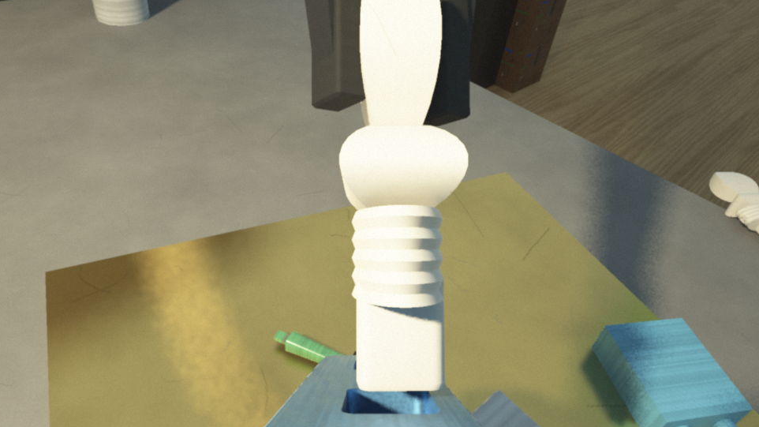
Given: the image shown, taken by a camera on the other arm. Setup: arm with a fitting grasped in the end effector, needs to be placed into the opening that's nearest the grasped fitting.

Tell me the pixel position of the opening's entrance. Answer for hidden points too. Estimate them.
(388, 399)
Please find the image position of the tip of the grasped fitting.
(396, 374)
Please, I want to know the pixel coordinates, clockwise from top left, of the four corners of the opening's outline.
(347, 387), (426, 387), (442, 414), (340, 414)
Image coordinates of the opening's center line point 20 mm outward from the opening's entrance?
(387, 260)
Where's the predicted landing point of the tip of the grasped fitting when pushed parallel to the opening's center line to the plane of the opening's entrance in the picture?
(396, 393)
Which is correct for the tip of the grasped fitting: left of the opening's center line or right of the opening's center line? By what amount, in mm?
1 mm right
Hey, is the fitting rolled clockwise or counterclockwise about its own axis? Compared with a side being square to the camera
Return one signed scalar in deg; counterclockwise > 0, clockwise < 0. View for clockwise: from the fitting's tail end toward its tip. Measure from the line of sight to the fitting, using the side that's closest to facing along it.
4
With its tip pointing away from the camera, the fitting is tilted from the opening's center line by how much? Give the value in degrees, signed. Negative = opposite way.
6
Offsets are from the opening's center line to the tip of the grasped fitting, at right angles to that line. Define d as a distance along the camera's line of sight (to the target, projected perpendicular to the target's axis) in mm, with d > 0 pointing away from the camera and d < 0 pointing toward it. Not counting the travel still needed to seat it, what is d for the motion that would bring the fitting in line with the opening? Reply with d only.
-5
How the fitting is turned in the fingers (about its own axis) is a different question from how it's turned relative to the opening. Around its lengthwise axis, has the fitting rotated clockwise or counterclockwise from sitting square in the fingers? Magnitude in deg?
31° clockwise
